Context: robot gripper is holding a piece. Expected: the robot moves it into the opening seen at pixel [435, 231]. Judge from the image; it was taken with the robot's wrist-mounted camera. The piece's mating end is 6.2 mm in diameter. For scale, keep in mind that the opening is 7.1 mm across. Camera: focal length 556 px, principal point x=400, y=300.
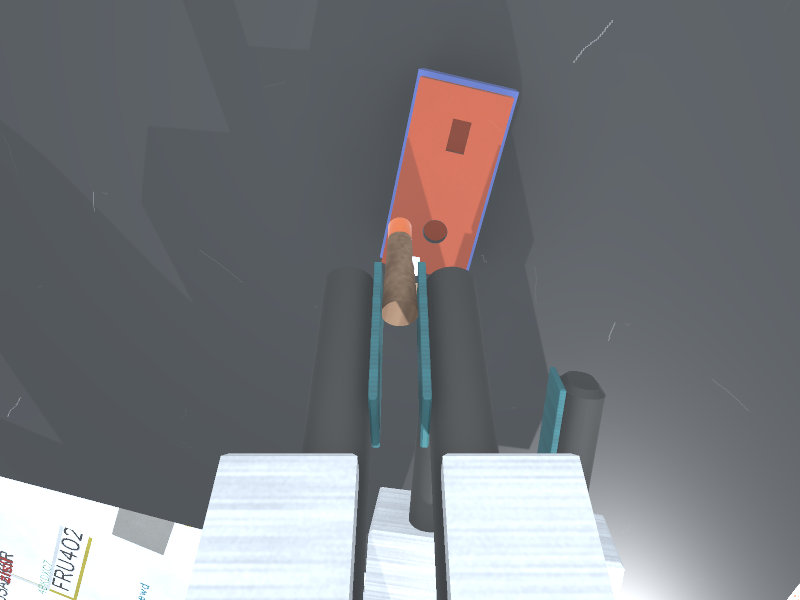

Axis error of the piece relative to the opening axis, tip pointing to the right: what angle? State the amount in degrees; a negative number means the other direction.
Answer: -12

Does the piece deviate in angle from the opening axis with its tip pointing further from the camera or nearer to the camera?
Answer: nearer

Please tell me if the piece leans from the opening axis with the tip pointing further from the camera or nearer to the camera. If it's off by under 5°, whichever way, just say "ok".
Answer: nearer

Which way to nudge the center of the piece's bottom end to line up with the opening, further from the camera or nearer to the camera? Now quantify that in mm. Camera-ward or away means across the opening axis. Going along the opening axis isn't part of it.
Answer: 3.6 mm further

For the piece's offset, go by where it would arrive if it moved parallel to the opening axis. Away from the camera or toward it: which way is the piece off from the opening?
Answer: toward

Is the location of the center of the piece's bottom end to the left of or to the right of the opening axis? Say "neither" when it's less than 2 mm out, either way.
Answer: left

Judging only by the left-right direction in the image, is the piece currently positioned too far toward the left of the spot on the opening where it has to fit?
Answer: Yes
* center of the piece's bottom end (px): x=399, y=226
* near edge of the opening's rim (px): x=438, y=220
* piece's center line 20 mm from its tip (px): x=399, y=277
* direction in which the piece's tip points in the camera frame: [0.00, -0.72, 0.70]
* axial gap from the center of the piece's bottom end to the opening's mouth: 17.1 mm
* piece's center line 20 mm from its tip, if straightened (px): x=389, y=250
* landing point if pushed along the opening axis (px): x=406, y=210
